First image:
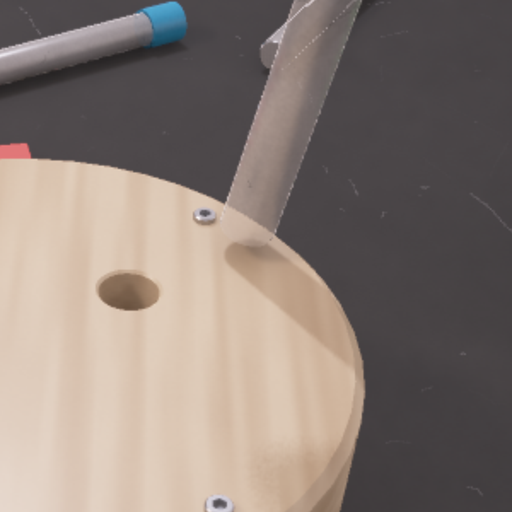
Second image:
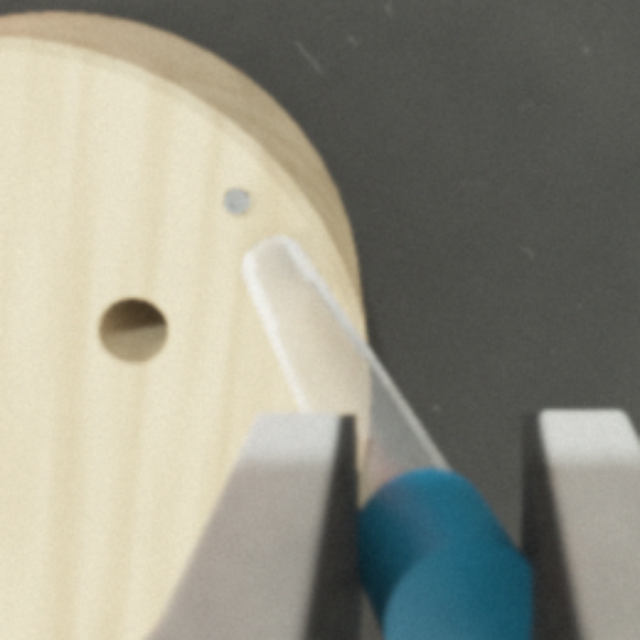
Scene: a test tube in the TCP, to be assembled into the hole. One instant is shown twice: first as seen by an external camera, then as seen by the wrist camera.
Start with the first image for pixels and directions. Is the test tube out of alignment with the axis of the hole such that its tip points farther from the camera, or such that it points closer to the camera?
closer
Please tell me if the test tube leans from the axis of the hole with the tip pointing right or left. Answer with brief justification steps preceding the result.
Tip at (245, 232)
30 mm back along its center line: (302, 72)
If it were straight, that would be at (267, 71)
The difference has a component of 35.0 px right
At about 6.62 px/mm, that's 35.0 / 6.62 = 5.3 mm
Its tail end leans asin(5.3 / 30) = 10° that way, so its tip points left
Final answer: left
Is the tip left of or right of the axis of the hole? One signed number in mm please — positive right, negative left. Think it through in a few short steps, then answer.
Tip at (245, 232), hole at (129, 289)
Gap along the axis ≈ 3.1 mm
Pushed straight in, it lands at (243, 247)
Its miss has a component of 109.6 px right
Scale that way ≈ 6.03 px/mm
Offset = 109.6 / 6.03 = 18.2 mm
Final answer: 18.2
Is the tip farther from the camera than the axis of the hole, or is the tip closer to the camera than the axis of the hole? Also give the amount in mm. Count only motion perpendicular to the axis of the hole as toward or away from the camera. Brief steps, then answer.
The first image: tip at (245, 232), hole at (129, 289)
The second image: tip at (274, 265), hole at (133, 332)
Let g be the gap along the axis, d the offset away from the first image's camera, and s the offset to the right in the first image
s ≈ 18.2 mm
In the first image it looks 10.8 mm out along the axis: 0.79 g + 0.61 d - 0.03 s = 10.8
In the second image it looks -16.0 mm out along the axis: 0.37 g - 0.9 d - 0.22 s = -16.0
Solving: g = 3.1 mm, d = 14.6 mm
Final answer: 14.6 mm farther
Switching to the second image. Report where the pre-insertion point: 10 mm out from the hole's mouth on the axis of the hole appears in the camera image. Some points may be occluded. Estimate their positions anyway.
(121, 357)
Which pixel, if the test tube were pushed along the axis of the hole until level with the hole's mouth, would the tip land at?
(275, 259)
